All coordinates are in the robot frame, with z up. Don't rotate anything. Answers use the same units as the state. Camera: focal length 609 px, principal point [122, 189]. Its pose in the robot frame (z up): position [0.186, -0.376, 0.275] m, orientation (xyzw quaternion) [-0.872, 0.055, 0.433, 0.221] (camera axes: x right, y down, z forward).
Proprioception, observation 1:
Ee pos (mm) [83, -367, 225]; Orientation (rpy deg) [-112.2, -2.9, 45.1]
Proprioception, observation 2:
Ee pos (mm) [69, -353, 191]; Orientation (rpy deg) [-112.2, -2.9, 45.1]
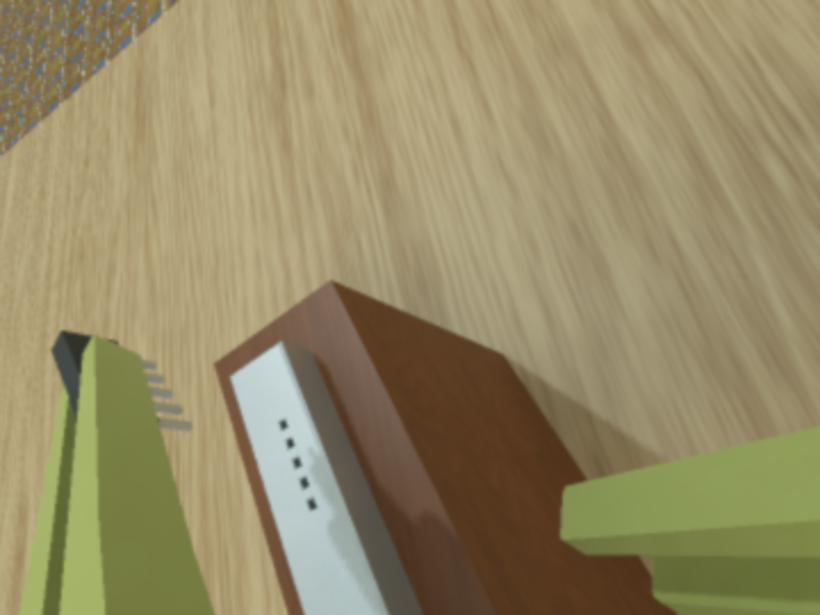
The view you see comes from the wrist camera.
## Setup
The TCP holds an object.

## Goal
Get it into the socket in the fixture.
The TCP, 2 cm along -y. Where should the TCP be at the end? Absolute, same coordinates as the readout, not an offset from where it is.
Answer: [69, -373, 191]
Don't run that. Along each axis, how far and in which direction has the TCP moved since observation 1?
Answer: [-14, 14, -34]
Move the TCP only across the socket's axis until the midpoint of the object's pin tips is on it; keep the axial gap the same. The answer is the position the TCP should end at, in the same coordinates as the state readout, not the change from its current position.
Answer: [73, -364, 191]
